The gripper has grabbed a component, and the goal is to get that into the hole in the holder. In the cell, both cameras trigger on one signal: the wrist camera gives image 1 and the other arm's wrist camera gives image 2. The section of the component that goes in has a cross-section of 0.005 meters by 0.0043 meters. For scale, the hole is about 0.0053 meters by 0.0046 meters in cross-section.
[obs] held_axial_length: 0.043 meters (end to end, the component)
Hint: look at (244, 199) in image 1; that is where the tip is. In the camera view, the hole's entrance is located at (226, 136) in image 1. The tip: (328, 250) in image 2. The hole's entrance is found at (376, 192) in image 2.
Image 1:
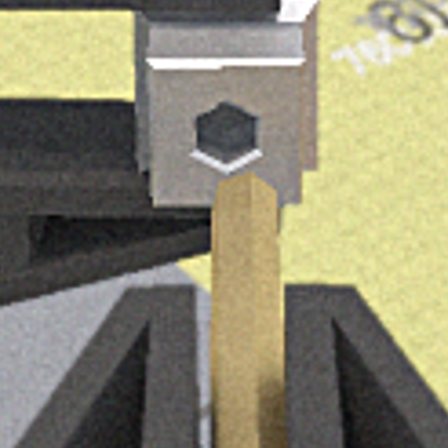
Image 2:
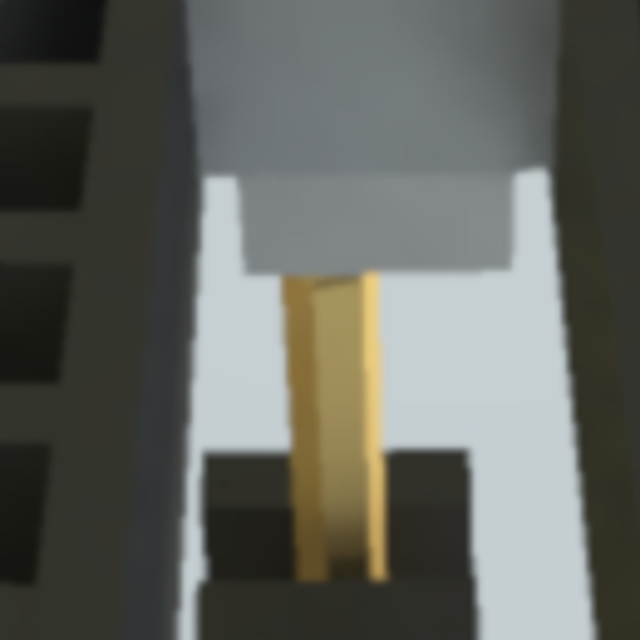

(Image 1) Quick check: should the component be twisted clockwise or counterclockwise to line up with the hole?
counterclockwise
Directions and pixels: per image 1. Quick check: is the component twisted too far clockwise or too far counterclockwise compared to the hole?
clockwise
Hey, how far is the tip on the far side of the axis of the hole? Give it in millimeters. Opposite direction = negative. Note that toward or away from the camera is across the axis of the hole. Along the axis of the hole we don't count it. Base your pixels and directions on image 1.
2
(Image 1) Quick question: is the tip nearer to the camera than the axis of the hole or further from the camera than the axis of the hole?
further
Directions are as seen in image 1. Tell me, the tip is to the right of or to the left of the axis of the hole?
right
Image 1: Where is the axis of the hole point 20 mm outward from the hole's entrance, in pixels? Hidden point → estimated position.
(226, 276)
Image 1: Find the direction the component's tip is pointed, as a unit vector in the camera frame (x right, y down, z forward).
[-0.04, -0.45, 0.89]
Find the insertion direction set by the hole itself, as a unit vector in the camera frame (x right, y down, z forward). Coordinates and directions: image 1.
[-0.04, -0.45, 0.89]
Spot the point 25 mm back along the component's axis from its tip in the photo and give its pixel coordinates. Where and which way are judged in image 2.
(341, 550)
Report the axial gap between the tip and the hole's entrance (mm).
5 mm
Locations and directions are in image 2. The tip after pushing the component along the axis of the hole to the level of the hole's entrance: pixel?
(326, 174)
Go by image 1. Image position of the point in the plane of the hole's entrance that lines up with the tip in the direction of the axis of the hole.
(243, 164)
